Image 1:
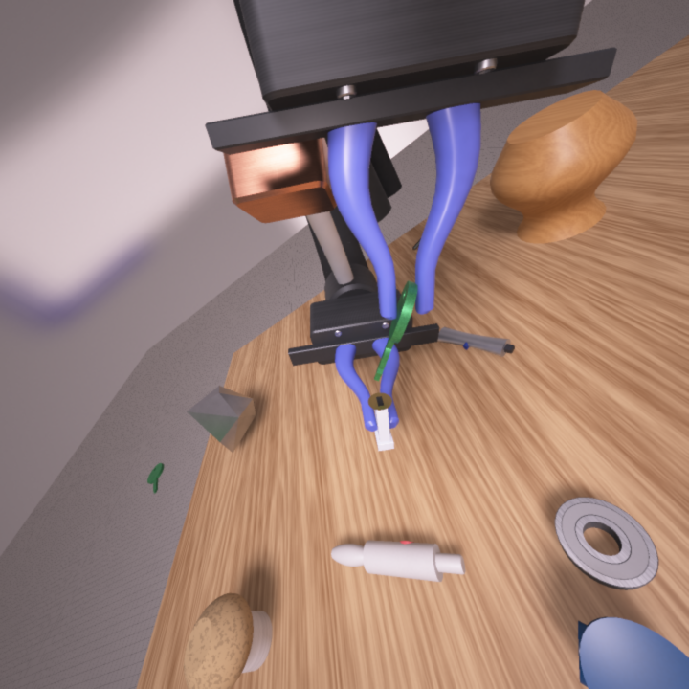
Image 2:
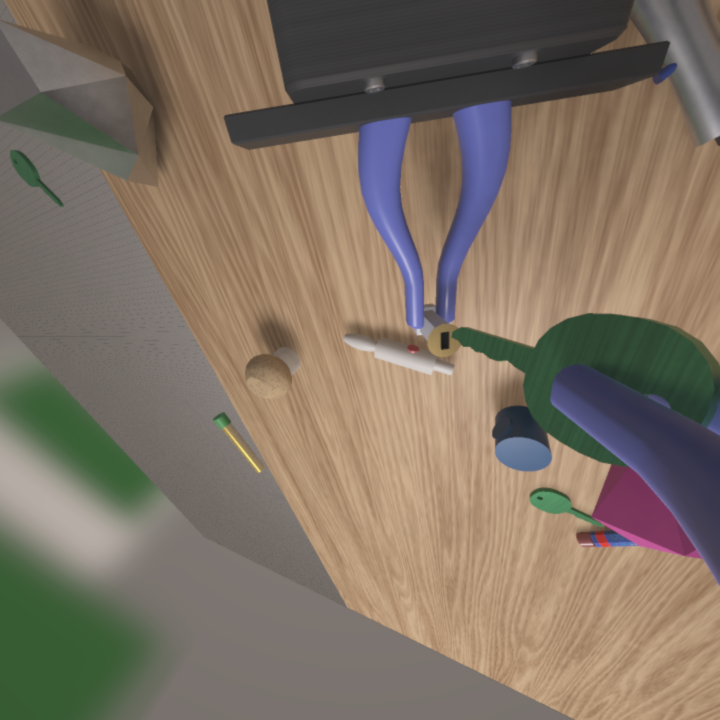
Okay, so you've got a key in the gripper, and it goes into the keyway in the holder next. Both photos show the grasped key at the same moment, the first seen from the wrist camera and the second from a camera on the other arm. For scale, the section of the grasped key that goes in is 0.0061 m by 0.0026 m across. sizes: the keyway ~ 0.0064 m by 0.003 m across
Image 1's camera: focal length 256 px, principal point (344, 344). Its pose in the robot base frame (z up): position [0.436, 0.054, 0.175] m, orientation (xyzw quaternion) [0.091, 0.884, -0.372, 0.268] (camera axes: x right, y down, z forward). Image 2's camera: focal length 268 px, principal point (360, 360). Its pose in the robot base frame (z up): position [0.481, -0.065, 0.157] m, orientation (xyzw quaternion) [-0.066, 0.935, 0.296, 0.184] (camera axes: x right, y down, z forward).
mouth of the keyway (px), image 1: (379, 401)
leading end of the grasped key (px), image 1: (376, 379)
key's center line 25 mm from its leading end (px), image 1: (392, 337)
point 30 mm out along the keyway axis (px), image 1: (374, 352)
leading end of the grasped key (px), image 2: (455, 334)
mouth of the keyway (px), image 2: (444, 340)
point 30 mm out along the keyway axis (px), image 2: (484, 382)
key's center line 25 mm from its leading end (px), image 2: (534, 362)
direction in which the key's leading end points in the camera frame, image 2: [-0.39, -0.33, 0.86]
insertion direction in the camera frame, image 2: [-0.02, -0.40, 0.92]
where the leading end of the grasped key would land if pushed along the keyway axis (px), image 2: (445, 325)
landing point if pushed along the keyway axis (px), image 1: (378, 393)
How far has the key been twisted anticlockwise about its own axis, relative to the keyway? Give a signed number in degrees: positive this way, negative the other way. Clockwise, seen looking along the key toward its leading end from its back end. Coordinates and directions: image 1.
-16
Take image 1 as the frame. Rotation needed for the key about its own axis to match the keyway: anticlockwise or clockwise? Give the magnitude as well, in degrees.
16 deg anticlockwise
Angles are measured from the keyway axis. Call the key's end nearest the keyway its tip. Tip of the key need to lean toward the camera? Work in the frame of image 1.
No
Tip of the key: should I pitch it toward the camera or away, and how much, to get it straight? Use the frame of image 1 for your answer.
Away, 2°
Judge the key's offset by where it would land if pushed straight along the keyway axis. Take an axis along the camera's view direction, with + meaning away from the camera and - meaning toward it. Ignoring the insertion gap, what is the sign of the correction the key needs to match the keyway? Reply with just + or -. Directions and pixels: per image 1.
-
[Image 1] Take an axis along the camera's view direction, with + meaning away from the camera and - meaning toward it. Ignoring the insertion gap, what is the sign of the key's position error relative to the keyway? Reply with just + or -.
+
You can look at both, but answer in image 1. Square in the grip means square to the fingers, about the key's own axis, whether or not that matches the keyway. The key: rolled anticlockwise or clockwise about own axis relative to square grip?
clockwise
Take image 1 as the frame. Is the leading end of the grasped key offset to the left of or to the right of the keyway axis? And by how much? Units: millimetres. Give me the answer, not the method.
0.5 mm left
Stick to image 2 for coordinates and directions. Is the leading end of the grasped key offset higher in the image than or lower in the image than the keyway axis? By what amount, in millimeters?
5.4 mm higher
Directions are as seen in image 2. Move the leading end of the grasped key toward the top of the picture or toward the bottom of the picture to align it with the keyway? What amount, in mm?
5.4 mm down
